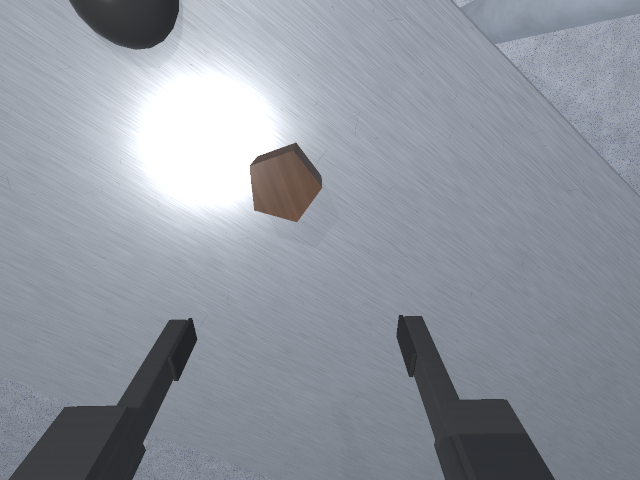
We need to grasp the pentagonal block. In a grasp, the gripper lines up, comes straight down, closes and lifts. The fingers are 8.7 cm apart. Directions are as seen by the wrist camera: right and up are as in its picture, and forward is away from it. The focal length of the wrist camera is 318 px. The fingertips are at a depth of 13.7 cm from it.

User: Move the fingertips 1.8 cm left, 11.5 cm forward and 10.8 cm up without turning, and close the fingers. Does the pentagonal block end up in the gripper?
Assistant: No.
